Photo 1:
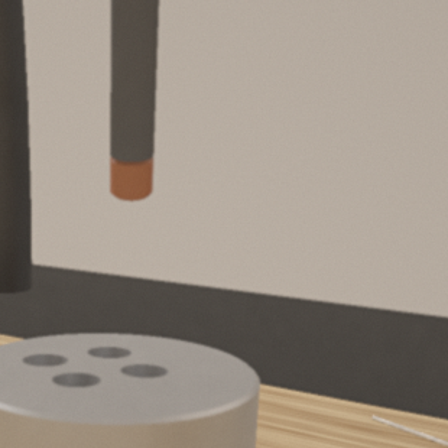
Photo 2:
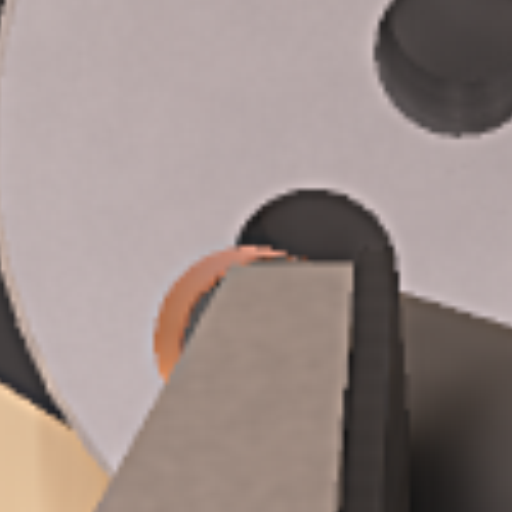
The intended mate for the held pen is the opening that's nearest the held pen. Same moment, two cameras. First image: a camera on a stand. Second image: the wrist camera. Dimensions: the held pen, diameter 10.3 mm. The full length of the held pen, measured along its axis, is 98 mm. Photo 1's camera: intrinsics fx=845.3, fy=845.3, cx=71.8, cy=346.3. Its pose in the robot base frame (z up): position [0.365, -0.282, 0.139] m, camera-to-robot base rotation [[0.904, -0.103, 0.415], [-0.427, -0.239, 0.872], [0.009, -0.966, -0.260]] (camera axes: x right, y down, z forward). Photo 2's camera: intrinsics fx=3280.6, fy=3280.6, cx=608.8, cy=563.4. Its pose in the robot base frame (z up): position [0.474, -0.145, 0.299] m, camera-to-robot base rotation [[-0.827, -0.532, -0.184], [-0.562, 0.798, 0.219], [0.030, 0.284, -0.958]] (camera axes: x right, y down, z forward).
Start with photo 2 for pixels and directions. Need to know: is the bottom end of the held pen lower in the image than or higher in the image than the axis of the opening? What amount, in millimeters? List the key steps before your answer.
Leading end at (244, 339), opening at (314, 271)
Gap along the axis ≈ 39.2 mm
Pushed straight in, it lands at (289, 209)
Its miss has a component of 61.9 px toward the top of the picture
Scale that way ≈ 14.85 px/mm
Offset = 61.9 / 14.85 = 4.2 mm
So: higher, 4.2 mm

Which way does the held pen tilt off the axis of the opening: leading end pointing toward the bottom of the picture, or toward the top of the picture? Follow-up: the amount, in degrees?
down, 7°

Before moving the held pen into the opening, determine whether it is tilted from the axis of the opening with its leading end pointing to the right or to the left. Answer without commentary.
left

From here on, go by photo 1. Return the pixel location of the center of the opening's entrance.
(109, 352)

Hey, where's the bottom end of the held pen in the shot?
(131, 194)

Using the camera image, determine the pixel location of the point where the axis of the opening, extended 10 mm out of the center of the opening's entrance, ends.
(110, 313)

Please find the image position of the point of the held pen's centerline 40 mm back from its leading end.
(134, 17)

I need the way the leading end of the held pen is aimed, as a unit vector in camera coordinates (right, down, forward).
[0.02, 0.85, 0.53]

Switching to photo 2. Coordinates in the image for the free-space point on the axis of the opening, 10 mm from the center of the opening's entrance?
(305, 302)

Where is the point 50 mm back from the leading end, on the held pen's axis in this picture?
(473, 447)

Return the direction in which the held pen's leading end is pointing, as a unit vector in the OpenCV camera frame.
[-0.29, -0.15, 0.94]

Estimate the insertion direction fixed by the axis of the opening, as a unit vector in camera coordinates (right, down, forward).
[-0.03, -0.28, 0.96]

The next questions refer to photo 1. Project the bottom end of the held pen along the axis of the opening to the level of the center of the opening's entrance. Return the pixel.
(126, 353)

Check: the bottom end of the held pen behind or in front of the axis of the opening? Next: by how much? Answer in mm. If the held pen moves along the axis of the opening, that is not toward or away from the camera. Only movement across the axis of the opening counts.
in front, 0.5 mm
